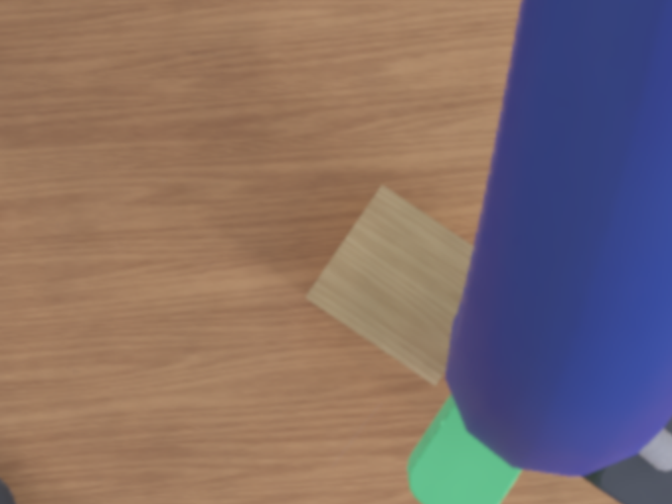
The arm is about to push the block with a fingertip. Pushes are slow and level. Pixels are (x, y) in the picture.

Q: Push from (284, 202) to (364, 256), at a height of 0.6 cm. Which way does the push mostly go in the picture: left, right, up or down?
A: right

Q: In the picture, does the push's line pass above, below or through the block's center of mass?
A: Through it

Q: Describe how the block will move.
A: It slides along with almost no turn.
